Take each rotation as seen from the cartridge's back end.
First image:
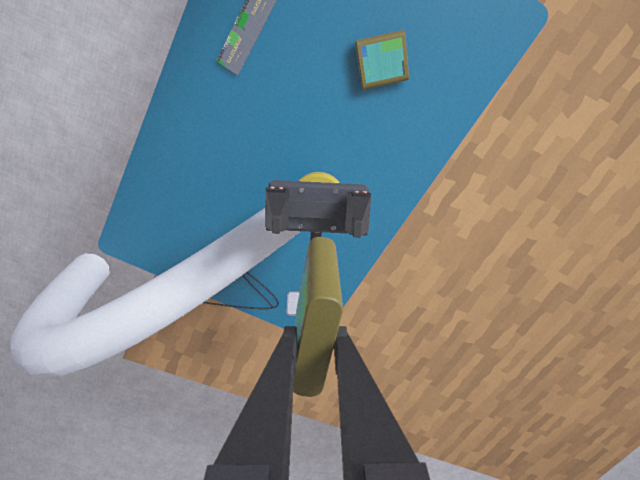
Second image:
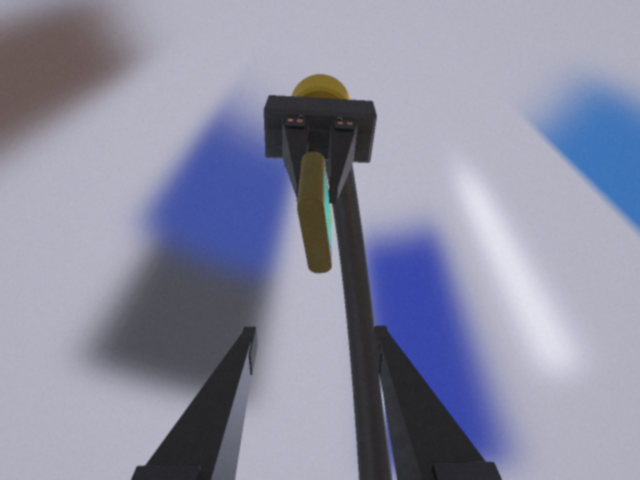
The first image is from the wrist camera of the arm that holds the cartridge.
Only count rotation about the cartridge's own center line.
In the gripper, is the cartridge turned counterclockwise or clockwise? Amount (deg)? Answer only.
Clockwise, 10°
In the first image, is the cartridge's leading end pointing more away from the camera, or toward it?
Away
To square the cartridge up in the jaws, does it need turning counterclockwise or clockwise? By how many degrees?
Counterclockwise, 10°
